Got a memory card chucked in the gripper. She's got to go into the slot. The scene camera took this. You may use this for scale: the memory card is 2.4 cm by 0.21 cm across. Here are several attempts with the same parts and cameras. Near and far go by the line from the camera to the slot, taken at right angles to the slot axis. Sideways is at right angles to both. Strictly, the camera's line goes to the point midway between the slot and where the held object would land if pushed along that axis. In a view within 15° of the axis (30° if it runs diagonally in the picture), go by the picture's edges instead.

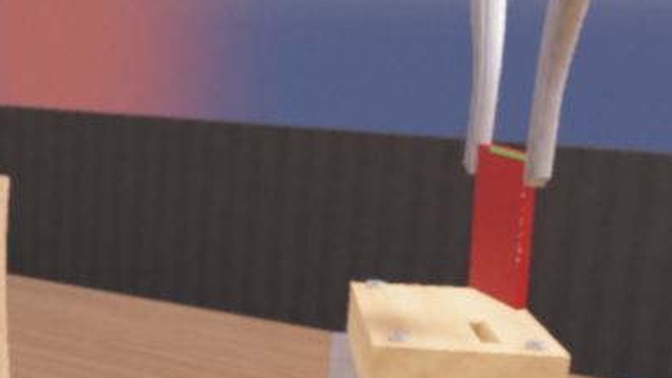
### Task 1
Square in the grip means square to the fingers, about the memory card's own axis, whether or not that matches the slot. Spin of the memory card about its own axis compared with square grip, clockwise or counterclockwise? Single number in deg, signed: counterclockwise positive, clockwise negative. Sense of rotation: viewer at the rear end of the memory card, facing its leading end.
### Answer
-1

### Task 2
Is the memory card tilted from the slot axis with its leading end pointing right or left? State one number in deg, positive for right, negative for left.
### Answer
2

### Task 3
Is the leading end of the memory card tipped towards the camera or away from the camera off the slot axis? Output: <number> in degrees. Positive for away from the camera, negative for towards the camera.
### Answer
2

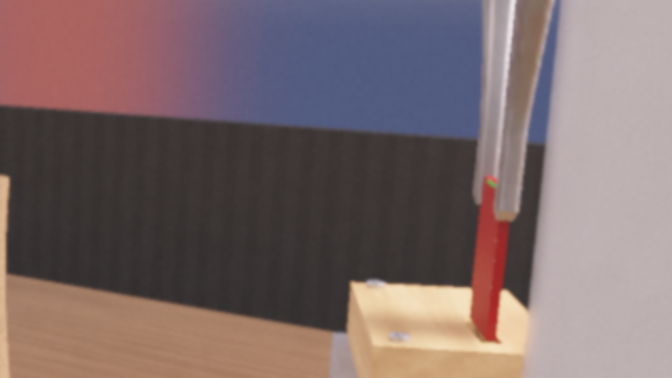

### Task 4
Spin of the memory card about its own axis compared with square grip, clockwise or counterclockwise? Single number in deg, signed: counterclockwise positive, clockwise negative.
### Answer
0

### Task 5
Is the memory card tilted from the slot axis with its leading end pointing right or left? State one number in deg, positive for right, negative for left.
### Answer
0

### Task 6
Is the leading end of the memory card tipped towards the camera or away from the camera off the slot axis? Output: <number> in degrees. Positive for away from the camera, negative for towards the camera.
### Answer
0

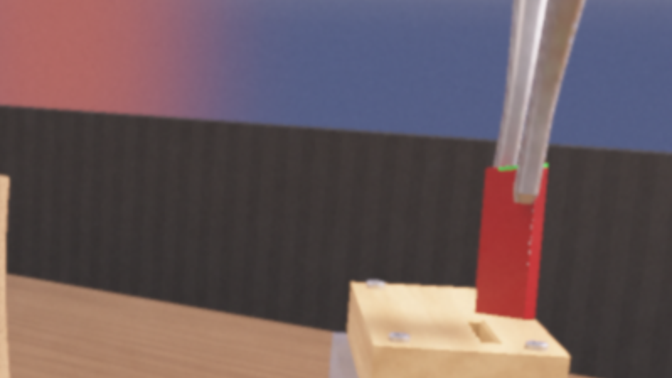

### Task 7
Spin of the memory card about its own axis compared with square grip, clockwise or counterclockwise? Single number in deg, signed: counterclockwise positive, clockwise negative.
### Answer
15

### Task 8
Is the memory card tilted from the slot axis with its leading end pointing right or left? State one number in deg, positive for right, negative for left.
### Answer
1

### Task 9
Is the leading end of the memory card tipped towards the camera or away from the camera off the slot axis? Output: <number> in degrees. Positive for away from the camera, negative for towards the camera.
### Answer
-9

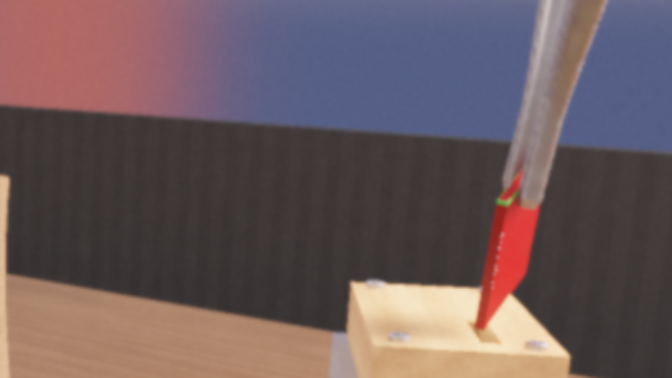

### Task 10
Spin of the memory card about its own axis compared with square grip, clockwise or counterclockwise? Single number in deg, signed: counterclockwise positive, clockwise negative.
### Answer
-27

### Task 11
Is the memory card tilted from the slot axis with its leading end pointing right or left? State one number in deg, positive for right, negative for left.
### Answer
-4

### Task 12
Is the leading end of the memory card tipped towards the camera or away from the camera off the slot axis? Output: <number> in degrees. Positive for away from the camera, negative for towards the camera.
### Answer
26

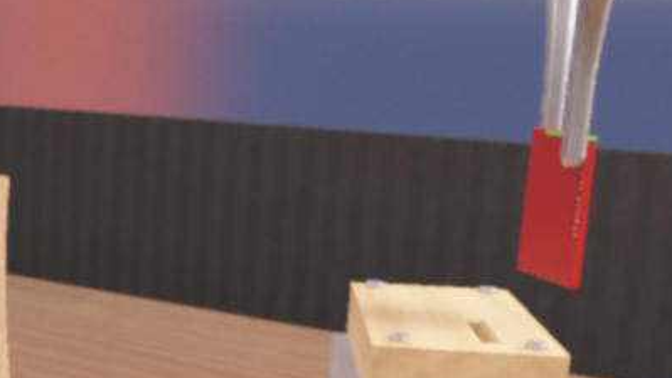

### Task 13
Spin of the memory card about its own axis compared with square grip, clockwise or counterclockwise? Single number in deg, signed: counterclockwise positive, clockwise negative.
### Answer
16

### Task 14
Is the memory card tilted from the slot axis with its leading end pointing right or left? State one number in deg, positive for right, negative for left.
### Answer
0

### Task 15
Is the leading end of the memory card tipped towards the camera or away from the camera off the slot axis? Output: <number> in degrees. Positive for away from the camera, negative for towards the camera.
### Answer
0

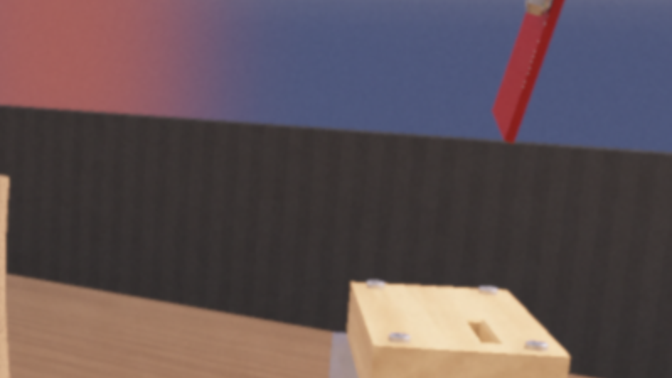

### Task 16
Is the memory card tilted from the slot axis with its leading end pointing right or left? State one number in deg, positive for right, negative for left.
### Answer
-13

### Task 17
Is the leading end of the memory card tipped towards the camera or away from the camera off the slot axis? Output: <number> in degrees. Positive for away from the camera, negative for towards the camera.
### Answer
10

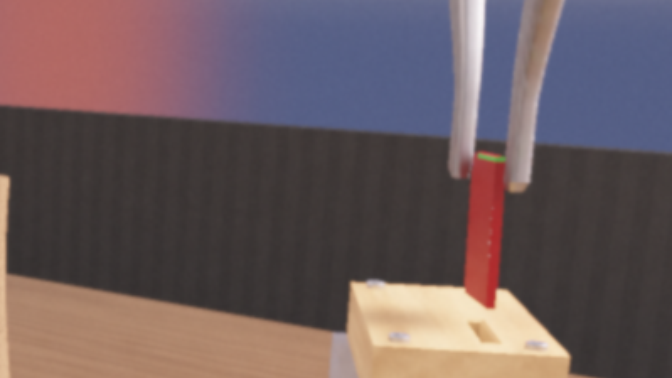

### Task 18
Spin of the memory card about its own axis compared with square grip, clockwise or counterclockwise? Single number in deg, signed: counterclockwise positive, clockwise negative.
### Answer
-13

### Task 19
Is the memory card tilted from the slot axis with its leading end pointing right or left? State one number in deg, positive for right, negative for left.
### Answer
2

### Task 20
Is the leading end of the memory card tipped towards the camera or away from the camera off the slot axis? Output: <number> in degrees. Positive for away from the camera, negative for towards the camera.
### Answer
-2

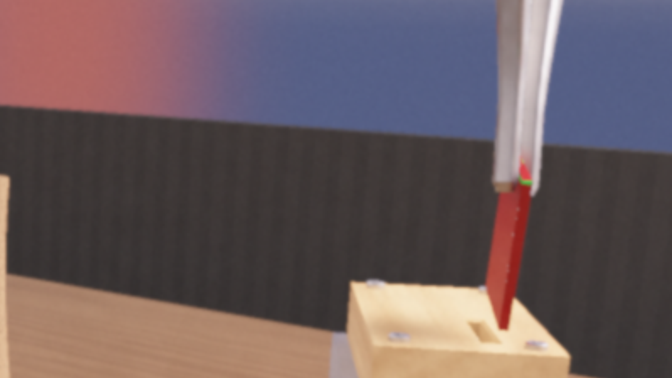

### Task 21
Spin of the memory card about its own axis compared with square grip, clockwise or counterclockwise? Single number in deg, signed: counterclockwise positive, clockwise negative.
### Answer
21

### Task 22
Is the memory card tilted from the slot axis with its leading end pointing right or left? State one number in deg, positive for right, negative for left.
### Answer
-2

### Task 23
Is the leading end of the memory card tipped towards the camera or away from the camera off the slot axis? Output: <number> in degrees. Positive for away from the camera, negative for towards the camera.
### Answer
10
